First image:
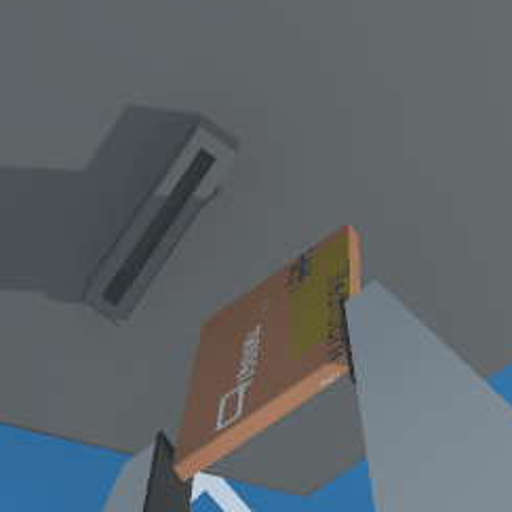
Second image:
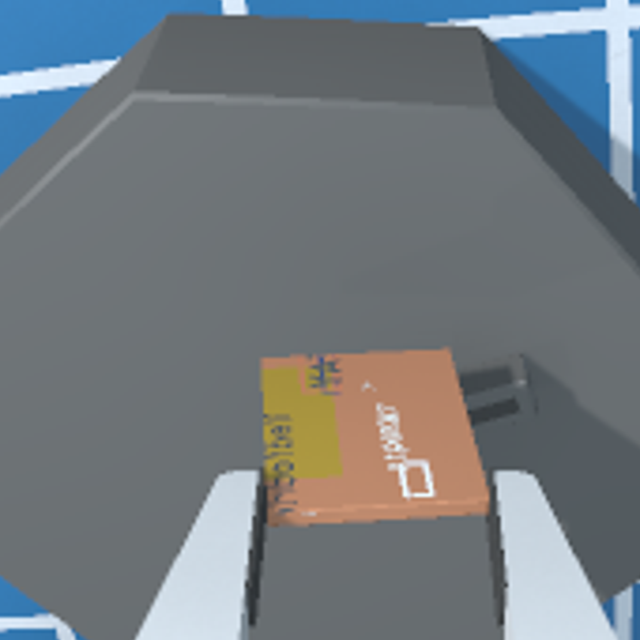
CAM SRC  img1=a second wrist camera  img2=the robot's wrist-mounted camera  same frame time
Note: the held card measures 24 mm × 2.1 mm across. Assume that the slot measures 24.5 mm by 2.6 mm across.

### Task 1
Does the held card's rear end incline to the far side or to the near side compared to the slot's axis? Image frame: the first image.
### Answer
Far side
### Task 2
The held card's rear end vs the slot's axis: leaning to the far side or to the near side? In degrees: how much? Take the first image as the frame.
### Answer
5 degrees to the far side
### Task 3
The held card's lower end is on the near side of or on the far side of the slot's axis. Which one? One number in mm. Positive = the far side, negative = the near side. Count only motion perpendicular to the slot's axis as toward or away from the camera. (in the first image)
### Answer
3
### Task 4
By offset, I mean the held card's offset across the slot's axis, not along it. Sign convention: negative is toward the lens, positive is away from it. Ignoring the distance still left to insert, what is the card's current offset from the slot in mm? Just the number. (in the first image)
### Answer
3
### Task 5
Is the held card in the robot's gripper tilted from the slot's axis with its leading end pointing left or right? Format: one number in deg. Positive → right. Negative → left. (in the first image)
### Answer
2
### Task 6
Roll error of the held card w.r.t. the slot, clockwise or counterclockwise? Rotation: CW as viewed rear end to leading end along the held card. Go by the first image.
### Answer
Clockwise
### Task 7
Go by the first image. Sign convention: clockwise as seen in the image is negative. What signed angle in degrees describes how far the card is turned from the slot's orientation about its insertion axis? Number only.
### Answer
-19
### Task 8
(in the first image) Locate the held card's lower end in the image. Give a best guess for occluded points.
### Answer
[279, 278]
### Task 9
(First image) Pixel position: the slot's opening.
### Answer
[158, 227]
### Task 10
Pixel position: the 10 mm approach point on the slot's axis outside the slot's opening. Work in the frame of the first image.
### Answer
[151, 253]
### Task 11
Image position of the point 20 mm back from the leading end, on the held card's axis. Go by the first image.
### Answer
[272, 357]
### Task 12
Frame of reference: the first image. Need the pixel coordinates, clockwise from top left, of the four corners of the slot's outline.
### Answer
[201, 147], [216, 158], [116, 307], [100, 296]
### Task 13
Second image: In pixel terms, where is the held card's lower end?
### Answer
[355, 359]
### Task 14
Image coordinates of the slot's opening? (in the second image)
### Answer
[432, 429]
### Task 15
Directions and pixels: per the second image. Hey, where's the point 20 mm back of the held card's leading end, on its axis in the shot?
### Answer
[369, 449]
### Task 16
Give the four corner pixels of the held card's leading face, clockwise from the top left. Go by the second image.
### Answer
[261, 357], [449, 348], [448, 361], [262, 371]
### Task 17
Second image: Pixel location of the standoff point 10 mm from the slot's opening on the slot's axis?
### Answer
[434, 474]
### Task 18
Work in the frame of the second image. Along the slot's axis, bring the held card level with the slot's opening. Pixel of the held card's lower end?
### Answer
[356, 343]
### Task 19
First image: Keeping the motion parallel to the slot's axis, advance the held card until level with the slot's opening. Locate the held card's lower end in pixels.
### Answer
[279, 267]
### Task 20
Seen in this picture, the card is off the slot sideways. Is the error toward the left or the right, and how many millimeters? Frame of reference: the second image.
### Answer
Toward the left, 10 mm
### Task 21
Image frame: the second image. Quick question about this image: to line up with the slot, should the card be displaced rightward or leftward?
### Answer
It should be displaced rightward.
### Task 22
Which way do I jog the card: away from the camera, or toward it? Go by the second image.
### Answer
away
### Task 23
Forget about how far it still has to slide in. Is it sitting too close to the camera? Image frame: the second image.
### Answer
Yes
